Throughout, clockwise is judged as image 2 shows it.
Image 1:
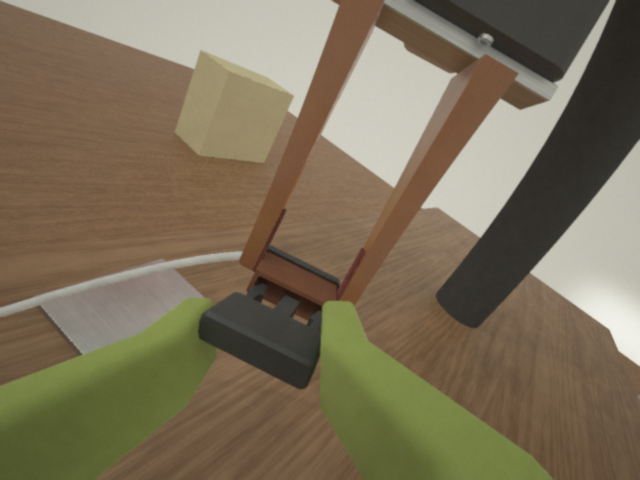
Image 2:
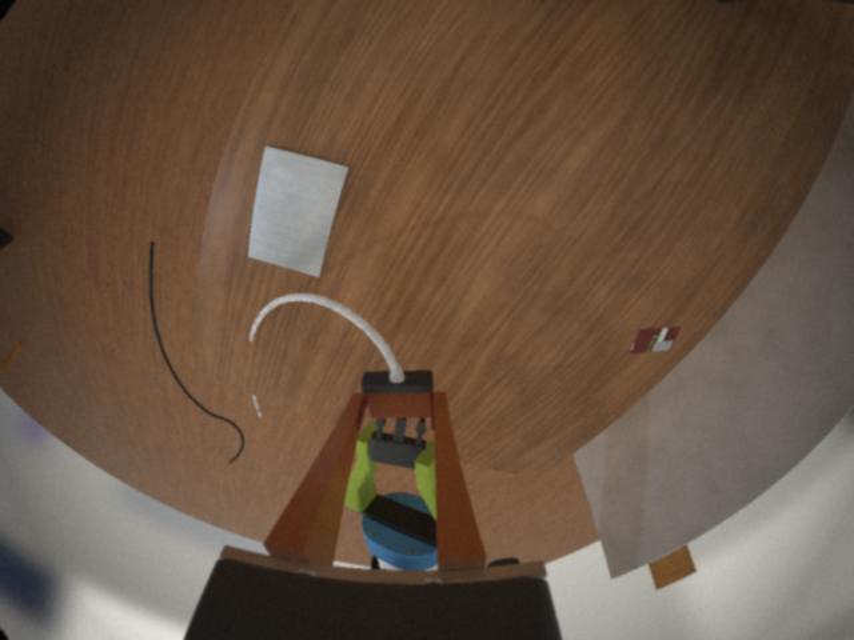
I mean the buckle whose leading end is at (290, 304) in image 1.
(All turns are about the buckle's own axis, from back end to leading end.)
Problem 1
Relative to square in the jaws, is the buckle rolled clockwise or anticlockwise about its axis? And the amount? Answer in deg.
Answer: anticlockwise, 22 deg

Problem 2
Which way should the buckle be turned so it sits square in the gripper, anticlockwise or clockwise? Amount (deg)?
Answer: clockwise, 22 deg

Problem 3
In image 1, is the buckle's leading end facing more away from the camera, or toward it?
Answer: away
